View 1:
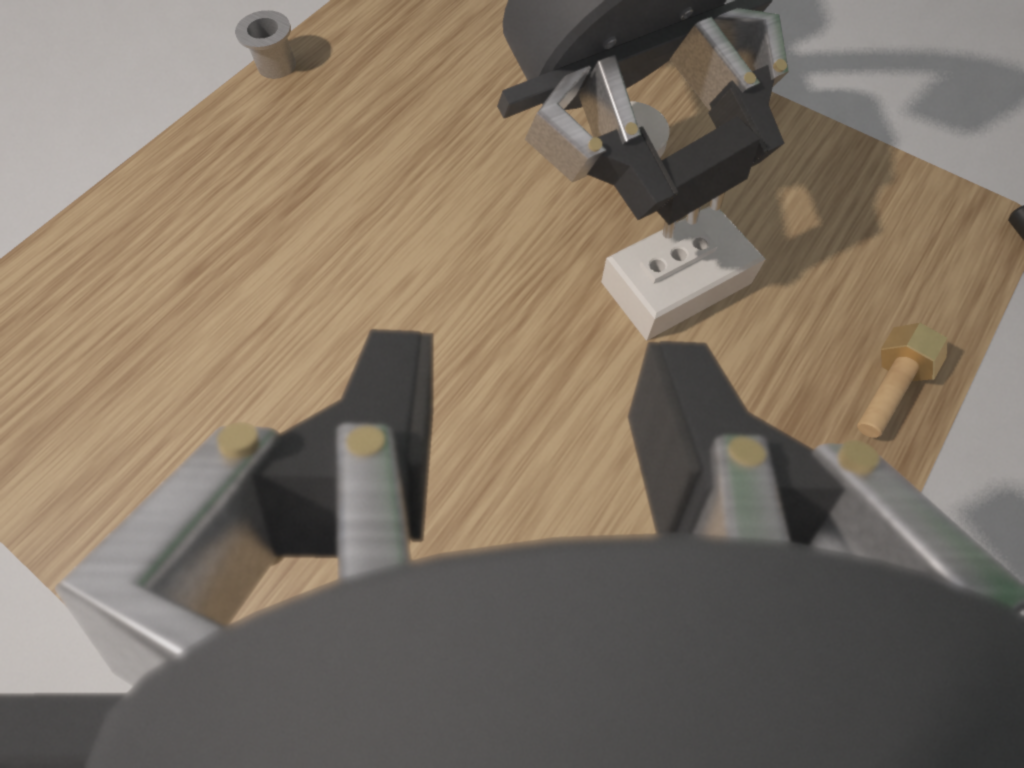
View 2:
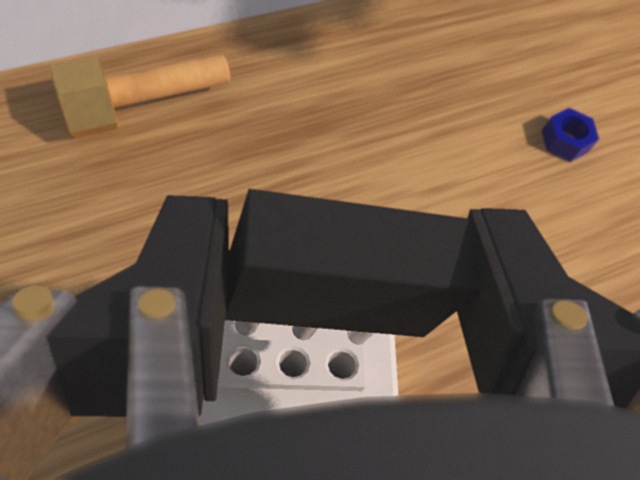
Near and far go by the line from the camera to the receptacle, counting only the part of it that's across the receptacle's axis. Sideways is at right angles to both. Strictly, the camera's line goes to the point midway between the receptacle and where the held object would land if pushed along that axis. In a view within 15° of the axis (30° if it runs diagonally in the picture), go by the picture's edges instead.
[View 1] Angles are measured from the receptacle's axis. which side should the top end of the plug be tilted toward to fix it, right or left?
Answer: right
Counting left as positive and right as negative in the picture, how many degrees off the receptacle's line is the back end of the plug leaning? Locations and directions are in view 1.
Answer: 5°
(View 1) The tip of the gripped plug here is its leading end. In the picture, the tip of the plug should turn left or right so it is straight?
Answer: left
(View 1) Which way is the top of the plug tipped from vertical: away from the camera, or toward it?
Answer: toward
